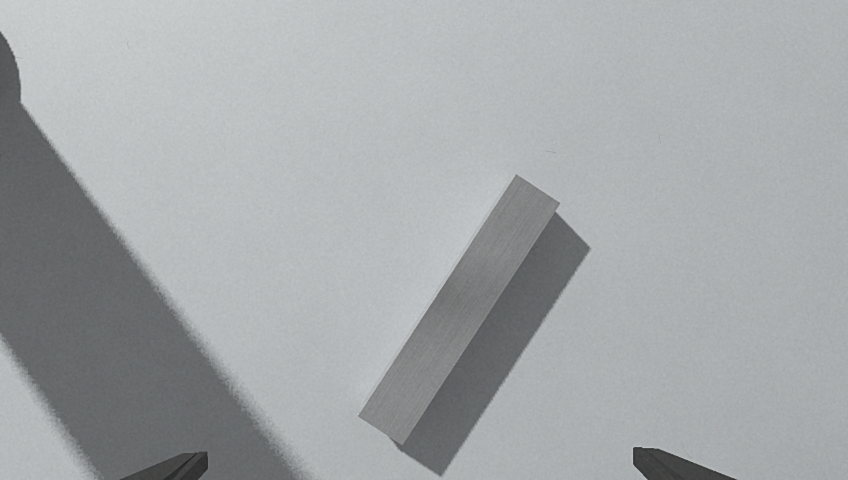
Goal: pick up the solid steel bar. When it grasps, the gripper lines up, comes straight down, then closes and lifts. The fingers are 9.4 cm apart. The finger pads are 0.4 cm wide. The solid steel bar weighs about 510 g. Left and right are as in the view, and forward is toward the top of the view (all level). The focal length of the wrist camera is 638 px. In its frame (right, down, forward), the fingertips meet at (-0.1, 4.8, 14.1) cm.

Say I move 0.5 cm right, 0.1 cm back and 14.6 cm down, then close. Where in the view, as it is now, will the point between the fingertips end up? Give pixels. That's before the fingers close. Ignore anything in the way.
(430, 349)

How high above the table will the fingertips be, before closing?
1.3 cm

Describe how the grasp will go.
It swings in the fingers, since they grip too far from its center of mass.

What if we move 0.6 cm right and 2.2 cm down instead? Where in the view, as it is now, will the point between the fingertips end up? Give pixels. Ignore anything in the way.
(442, 427)

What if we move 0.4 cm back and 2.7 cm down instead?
(420, 439)

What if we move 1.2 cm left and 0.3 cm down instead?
(368, 453)

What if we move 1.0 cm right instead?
(465, 457)
